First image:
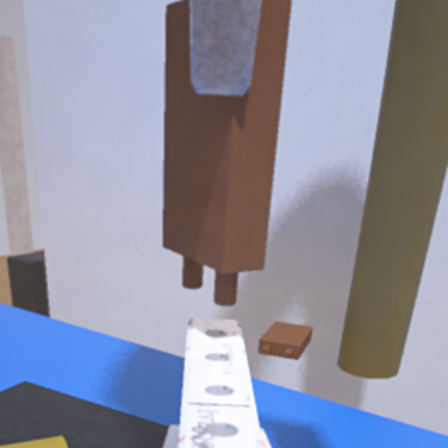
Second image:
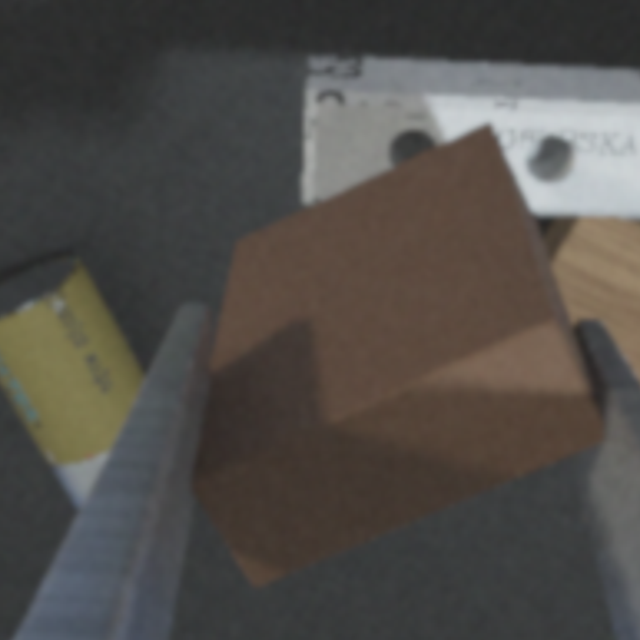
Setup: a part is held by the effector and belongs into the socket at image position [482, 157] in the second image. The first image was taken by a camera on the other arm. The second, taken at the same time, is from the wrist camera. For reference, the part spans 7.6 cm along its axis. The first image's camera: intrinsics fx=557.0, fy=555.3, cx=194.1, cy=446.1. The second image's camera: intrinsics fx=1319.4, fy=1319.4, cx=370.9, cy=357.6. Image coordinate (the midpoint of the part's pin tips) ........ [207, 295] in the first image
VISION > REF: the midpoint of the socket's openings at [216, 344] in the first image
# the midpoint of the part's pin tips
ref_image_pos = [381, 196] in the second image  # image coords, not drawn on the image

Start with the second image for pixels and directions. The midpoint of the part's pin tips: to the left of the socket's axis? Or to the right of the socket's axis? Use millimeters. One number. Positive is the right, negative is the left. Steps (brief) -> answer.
Leading end at [381, 196], socket at [482, 157]
Gap along the axis ≈ 10.9 mm
Pushed straight in, it lands at [380, 173]
Its miss has a component of 103.1 px to the left
Scale that way ≈ 6.46 px/mm
Offset = 103.1 / 6.46 = 16.0 mm
Answer: -16.0
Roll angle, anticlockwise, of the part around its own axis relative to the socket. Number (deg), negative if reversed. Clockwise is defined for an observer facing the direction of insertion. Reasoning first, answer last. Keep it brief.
Across its leading end, its midline runs from [298, 236] to [468, 155]
Matched to the socket, that would run from [287, 192] to [476, 200]
So it's rolled about 29° anticlockwise
Answer: 29
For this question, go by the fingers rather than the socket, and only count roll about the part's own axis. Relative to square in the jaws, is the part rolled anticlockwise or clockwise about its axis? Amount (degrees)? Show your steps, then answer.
Across its leading end, its midline runs from [298, 236] to [468, 155]
Square in the fingers, that would run from [287, 192] to [476, 200]
So it's rolled about 29° anticlockwise
Answer: 29 deg anticlockwise
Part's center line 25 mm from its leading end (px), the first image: [212, 212]
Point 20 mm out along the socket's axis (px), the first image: [220, 278]
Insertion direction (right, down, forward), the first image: [-0.04, 0.87, 0.50]
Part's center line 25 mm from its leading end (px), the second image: [385, 260]
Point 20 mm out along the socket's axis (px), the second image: [494, 201]
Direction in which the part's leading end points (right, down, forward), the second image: [-0.01, -0.45, 0.89]
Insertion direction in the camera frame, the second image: [-0.01, -0.45, 0.89]
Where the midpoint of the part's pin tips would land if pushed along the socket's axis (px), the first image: [205, 327]
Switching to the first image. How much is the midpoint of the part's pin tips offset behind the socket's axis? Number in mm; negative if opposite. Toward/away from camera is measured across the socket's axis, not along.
15.5
